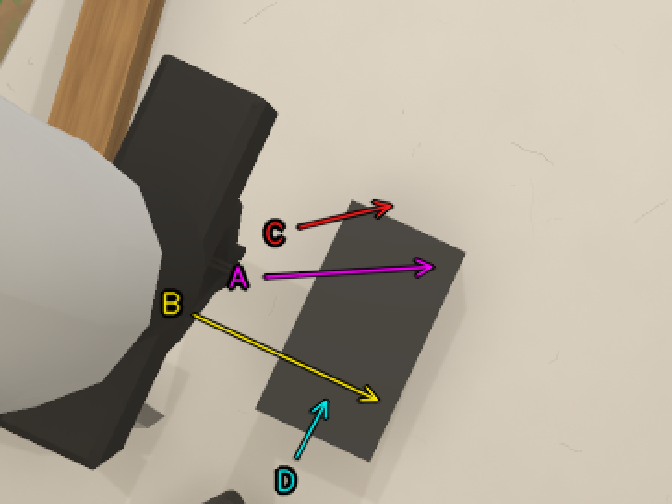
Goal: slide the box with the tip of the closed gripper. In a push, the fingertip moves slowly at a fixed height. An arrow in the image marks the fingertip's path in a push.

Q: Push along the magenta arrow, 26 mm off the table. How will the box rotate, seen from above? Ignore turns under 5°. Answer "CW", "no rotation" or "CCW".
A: CW
